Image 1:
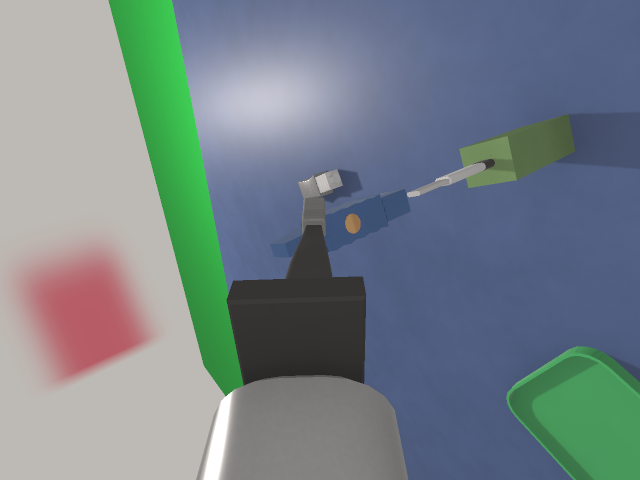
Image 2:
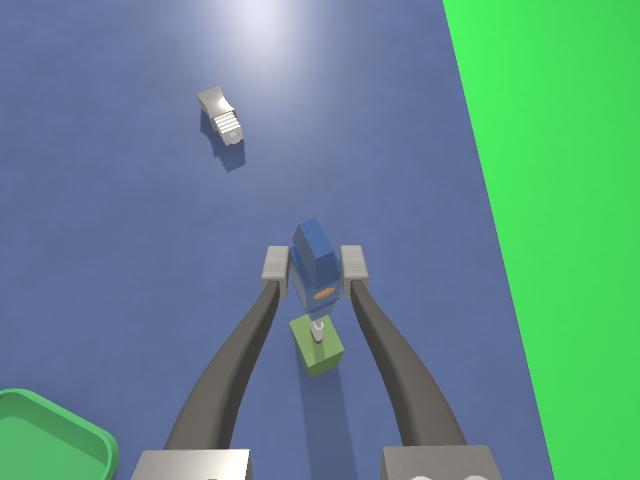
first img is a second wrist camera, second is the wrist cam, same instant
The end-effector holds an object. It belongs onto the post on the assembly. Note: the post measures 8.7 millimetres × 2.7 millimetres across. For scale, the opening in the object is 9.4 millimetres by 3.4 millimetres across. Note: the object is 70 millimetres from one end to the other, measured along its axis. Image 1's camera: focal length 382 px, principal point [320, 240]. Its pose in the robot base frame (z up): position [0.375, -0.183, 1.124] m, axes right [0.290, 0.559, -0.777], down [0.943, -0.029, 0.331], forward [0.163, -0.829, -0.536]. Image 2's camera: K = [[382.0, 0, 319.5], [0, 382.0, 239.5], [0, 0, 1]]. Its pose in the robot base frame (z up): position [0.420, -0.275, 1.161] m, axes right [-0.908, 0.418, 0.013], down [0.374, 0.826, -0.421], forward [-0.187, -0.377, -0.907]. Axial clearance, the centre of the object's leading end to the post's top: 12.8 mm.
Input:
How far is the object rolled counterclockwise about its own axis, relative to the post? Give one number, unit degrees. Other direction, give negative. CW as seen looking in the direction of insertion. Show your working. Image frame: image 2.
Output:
Across its leading end, its midline runs from [303, 305] to [326, 295]
Matched to the post, that would run from [303, 305] to [326, 295]
So it's rolled about 0°
So: 0
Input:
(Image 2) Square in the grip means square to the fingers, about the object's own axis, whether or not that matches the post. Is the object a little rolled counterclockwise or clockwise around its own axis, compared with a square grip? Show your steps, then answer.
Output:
Across its leading end, its midline runs from [303, 305] to [326, 295]
Square in the fingers, that would run from [302, 300] to [327, 300]
So it's rolled about 24° counterclockwise
So: Counterclockwise
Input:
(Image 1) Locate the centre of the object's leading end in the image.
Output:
[395, 202]
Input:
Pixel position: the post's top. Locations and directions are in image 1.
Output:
[413, 194]
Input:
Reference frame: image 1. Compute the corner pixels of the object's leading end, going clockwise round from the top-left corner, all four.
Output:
[379, 193], [405, 188], [411, 211], [385, 215]
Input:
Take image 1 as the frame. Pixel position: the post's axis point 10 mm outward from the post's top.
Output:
[400, 199]
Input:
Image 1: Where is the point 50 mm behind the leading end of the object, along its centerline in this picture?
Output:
[317, 234]
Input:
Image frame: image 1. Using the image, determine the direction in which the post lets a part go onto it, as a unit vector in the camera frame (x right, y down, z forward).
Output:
[0.78, -0.33, 0.54]
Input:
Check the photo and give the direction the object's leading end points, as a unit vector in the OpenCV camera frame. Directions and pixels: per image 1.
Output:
[0.77, -0.33, 0.54]
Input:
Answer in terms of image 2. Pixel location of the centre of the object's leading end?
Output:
[315, 300]
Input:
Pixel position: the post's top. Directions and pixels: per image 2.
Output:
[317, 309]
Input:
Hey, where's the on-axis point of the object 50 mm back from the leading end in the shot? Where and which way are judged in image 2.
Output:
[315, 261]
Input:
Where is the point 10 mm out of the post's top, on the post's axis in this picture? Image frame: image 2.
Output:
[317, 303]
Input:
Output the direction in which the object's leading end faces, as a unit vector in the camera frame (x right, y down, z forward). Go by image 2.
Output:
[-0.02, 0.42, 0.91]
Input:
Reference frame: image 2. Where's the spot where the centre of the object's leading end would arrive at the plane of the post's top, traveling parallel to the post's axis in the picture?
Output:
[315, 307]
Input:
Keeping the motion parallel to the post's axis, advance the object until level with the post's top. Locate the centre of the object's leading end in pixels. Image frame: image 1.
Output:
[411, 195]
